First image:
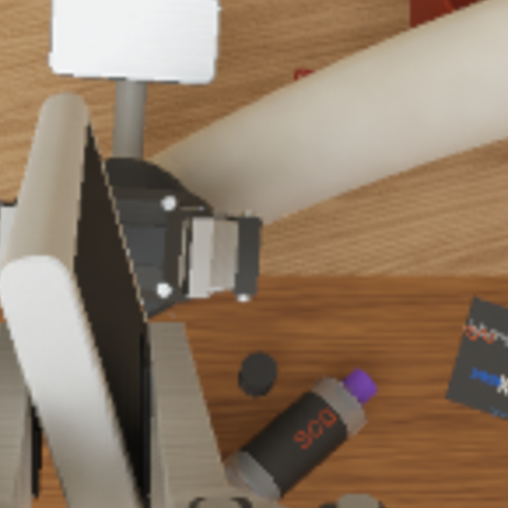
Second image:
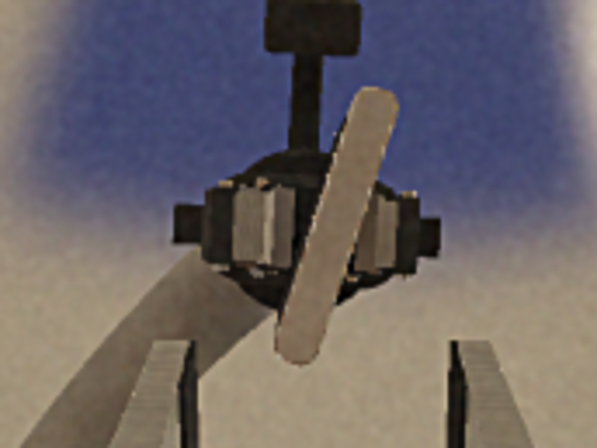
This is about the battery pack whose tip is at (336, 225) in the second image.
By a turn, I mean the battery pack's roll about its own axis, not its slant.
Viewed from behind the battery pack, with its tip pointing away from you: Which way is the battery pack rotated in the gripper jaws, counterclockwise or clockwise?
Counterclockwise
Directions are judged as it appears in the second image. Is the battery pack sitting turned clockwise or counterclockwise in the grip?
Clockwise
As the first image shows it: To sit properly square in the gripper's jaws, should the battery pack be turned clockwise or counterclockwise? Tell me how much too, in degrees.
Clockwise, 15°
